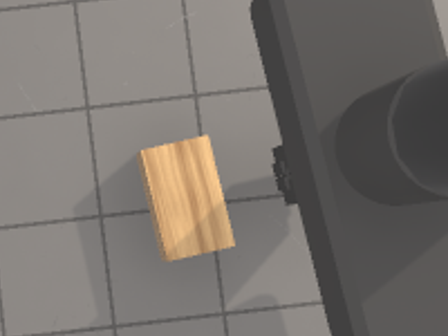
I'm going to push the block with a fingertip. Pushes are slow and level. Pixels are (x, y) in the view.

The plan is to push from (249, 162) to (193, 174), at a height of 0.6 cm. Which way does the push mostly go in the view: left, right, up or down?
left

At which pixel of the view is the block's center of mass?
(184, 199)

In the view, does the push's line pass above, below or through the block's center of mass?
Above it

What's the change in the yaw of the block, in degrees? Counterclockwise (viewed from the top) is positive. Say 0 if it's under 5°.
11
